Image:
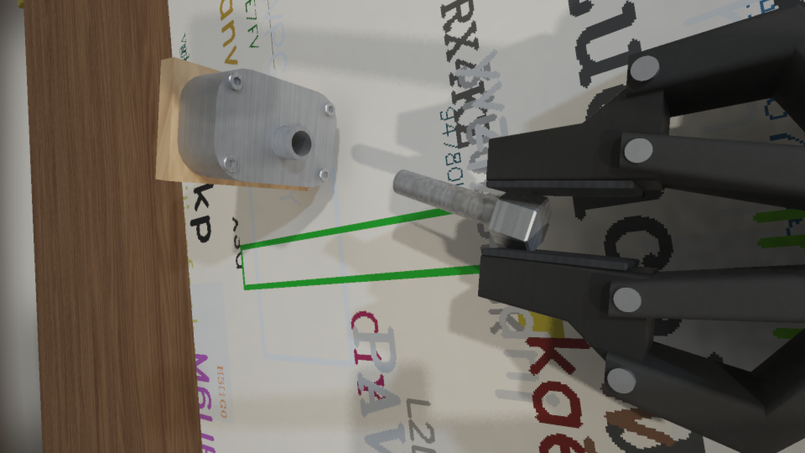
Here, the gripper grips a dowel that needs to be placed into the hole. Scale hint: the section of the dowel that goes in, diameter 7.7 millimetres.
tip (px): [401, 181]
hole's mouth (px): [301, 143]
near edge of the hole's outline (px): [291, 142]
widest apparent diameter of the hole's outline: 26 px
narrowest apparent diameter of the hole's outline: 20 px
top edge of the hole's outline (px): [302, 130]
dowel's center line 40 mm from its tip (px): [523, 221]
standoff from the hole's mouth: 42.1 mm
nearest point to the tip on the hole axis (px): [396, 145]
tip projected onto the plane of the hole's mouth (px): [308, 174]

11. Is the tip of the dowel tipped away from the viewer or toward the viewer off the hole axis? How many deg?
away, 2°

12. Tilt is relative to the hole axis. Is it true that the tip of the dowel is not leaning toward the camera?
Yes

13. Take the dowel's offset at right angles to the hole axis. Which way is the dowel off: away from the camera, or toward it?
away

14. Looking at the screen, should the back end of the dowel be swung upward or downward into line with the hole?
upward

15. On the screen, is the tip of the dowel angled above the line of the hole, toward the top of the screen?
Yes
